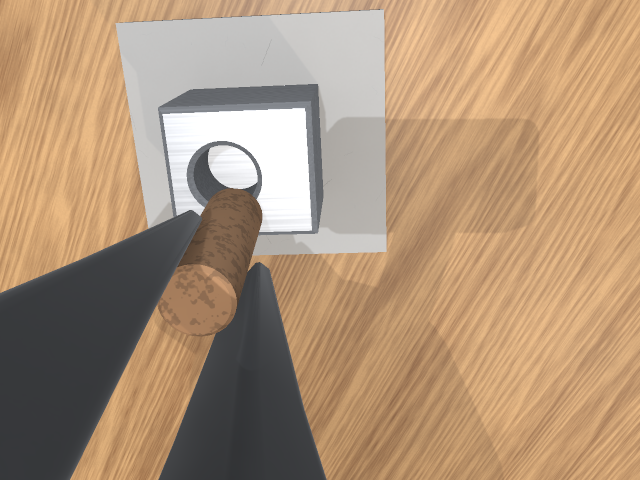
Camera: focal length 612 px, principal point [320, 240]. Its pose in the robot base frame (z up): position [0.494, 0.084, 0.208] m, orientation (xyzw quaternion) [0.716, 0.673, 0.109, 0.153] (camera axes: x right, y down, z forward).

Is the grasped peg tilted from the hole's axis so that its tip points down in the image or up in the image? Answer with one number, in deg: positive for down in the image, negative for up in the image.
1
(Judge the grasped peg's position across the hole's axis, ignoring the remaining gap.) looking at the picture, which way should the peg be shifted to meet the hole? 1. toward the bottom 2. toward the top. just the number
2
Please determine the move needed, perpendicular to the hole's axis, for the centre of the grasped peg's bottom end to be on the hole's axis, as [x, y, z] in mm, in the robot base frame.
[-10.6, -2.0, 0.0]
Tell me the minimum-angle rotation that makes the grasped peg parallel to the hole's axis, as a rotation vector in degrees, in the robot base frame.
[2, 0, 0]
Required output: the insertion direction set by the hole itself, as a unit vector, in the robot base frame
[0.00, 0.00, -1.00]
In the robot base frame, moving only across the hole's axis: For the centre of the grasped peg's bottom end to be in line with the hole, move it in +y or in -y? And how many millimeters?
-y, 2.0 mm
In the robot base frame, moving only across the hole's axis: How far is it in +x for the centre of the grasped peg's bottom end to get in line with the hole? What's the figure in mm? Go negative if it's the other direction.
-10.6
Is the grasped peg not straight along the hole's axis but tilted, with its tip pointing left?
yes
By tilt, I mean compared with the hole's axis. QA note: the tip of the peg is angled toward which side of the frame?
Left
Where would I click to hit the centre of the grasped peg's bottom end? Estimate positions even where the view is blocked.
[234, 214]
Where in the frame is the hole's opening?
[224, 178]
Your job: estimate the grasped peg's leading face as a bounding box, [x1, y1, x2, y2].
[209, 190, 259, 238]
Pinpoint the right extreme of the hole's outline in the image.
[256, 179]
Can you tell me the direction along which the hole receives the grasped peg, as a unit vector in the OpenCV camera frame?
[0.05, -0.37, 0.93]
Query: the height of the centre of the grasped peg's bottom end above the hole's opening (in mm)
2.0 mm
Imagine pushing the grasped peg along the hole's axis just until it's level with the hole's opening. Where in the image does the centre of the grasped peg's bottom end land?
[235, 212]
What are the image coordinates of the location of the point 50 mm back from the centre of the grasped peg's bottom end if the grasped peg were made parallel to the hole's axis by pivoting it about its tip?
[193, 289]
